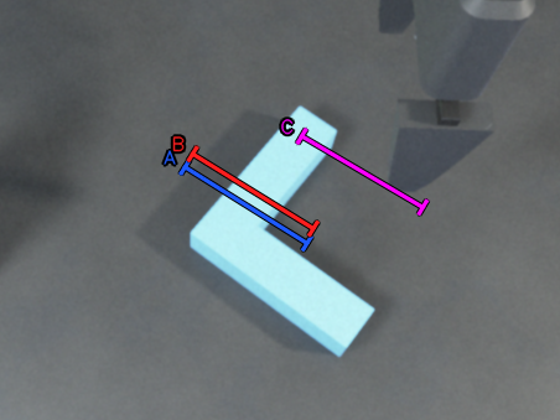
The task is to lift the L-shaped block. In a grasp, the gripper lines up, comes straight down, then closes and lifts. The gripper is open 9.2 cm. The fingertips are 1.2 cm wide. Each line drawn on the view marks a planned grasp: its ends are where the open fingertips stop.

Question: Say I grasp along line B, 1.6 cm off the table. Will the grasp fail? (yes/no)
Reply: no
